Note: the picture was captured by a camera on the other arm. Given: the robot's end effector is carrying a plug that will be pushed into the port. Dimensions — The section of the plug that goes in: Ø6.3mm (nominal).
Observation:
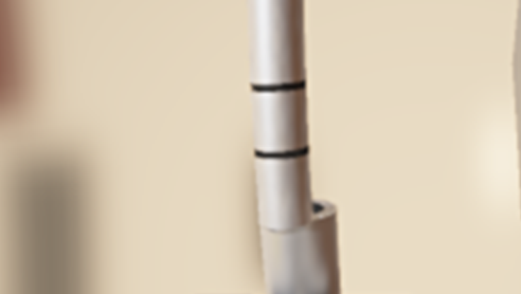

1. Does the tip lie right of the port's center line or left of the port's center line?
left
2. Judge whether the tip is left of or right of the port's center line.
left
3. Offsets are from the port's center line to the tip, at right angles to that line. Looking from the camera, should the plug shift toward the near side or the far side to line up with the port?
Far side
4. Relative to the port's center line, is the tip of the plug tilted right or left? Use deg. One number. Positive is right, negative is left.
0
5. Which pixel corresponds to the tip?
(287, 228)
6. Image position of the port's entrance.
(298, 209)
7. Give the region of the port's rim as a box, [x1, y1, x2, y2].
[271, 201, 325, 217]
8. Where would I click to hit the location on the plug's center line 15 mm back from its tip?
(279, 102)
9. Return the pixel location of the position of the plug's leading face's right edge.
(305, 226)
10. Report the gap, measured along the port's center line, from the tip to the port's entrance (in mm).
0
